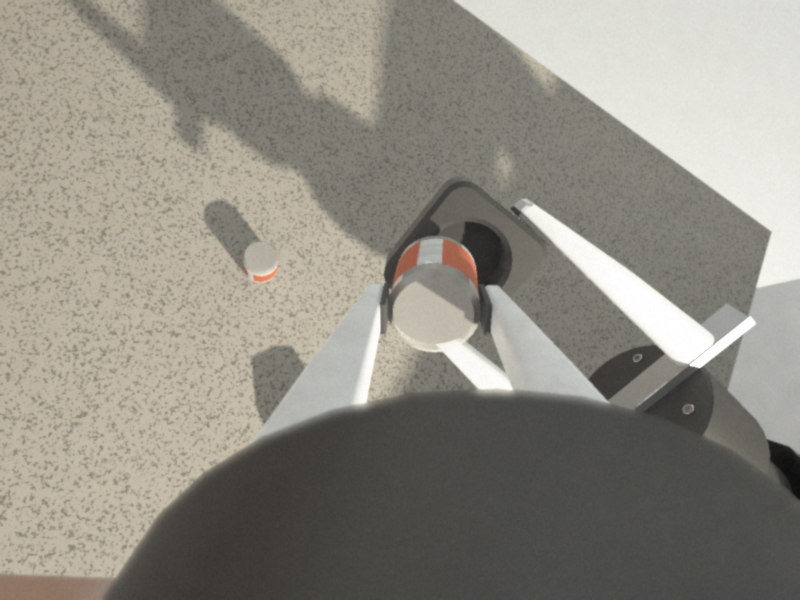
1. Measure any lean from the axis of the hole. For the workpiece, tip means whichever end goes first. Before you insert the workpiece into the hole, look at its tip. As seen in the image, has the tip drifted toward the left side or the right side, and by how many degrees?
The right side, 5.1 degrees

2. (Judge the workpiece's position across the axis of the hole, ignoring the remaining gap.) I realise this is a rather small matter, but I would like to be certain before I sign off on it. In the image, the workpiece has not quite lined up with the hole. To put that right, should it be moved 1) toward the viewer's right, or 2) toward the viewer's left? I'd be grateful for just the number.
1

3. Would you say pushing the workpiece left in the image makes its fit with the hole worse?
Yes

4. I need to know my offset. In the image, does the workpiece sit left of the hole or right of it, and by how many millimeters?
Left of it, 11.6 mm

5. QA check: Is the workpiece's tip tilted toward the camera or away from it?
The tip is tilted 5.1° toward the camera.
